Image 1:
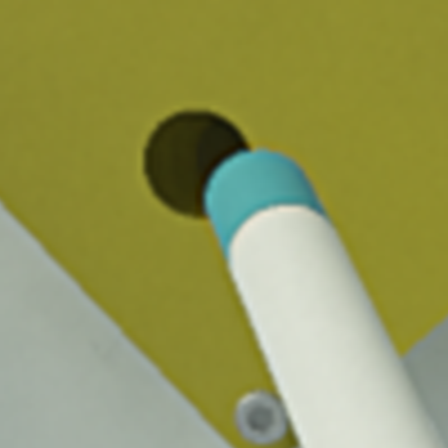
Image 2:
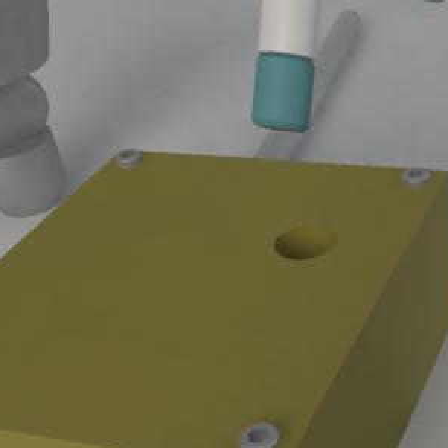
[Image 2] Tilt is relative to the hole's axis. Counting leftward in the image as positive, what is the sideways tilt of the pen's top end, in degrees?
-16°

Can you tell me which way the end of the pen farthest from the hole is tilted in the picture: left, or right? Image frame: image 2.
Right

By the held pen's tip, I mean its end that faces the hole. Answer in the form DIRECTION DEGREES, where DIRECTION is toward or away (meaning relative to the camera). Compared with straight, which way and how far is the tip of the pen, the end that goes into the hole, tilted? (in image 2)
toward 28

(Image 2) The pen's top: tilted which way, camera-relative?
Away from the camera.

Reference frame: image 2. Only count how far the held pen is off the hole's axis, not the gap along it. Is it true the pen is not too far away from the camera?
No

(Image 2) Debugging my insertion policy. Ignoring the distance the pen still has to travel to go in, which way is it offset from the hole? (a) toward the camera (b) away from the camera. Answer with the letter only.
b

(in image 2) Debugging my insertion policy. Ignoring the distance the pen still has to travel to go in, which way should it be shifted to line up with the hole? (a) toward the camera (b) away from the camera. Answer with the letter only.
a

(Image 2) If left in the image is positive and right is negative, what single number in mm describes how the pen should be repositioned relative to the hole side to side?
-1.1 mm

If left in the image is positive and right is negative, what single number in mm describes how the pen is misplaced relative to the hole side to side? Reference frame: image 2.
+1.1 mm

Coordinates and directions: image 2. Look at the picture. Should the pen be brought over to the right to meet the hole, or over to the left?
right
